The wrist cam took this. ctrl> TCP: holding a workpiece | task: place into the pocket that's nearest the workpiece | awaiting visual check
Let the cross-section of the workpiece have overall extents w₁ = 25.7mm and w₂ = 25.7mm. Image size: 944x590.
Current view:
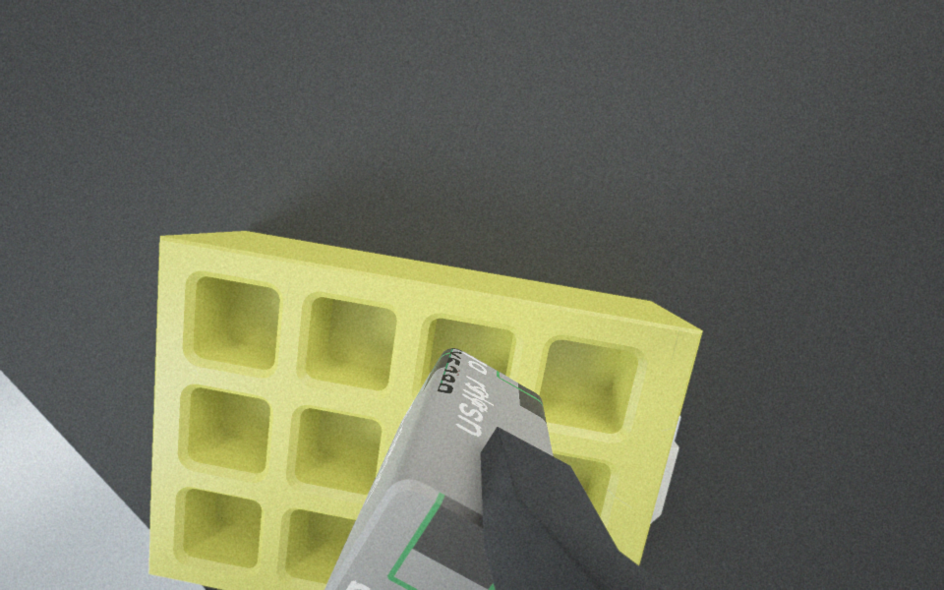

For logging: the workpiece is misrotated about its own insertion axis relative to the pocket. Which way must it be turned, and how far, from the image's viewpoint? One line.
counterclockwise 21 degrees
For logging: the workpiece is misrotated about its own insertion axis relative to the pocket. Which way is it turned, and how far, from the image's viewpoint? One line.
clockwise 21 degrees
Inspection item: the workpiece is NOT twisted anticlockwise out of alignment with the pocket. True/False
True
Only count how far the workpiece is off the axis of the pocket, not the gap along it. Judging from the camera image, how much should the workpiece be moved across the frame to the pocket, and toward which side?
3.2 mm toward the left
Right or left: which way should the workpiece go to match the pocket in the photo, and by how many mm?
Left, 3.2 mm
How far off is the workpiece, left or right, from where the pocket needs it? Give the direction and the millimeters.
3.2 mm right
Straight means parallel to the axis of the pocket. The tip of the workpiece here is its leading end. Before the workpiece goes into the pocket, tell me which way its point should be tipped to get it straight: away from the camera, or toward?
Away
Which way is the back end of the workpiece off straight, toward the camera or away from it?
Away from the camera, by 2°.
